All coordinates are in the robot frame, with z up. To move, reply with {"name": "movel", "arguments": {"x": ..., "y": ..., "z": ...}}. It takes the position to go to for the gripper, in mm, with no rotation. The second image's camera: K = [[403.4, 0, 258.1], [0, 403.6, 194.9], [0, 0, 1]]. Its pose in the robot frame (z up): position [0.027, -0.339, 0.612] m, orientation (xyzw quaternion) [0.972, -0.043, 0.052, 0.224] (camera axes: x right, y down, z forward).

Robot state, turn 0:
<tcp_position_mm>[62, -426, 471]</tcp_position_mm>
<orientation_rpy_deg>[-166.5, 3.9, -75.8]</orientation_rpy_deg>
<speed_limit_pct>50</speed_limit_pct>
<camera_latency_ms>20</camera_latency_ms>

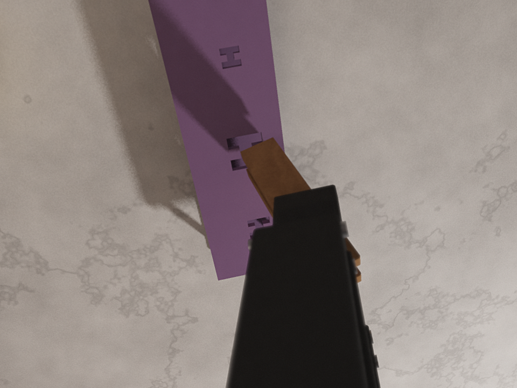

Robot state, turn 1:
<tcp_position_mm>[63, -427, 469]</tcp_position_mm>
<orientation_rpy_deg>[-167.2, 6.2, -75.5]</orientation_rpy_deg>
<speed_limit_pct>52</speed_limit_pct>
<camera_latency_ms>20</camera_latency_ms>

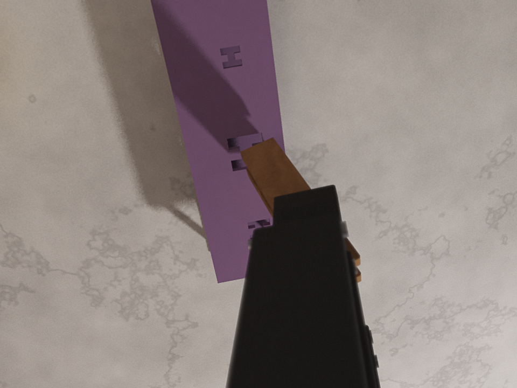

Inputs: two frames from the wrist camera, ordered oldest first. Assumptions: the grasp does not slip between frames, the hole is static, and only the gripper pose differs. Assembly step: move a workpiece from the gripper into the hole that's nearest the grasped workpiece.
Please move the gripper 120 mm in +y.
{"name": "movel", "arguments": {"x": 63, "y": -307, "z": 469}}
